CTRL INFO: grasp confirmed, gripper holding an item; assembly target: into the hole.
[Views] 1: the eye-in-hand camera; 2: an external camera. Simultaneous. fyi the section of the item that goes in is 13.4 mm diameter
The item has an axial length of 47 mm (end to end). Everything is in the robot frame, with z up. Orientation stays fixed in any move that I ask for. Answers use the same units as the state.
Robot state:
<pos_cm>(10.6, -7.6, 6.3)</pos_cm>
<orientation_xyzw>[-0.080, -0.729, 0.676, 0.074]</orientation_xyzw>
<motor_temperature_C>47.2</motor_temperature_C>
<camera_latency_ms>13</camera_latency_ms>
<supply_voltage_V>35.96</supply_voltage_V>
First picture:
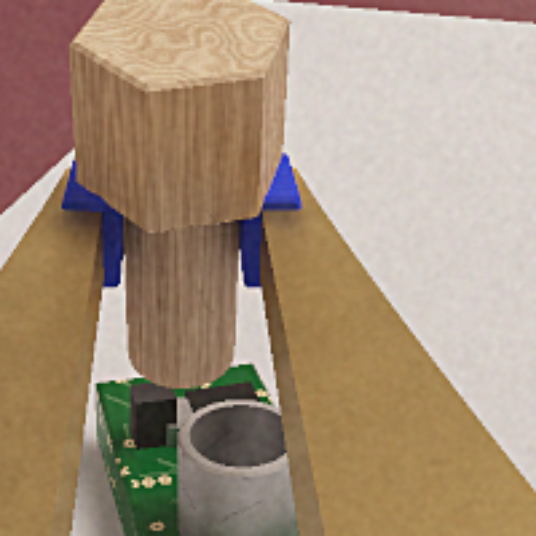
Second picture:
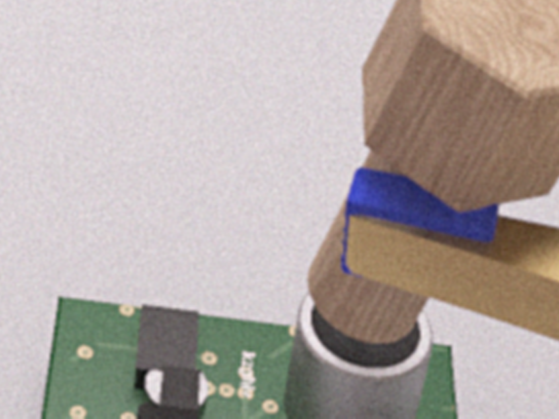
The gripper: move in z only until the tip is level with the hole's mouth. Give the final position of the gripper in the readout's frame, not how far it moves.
(10.6, -7.6, 5.0)
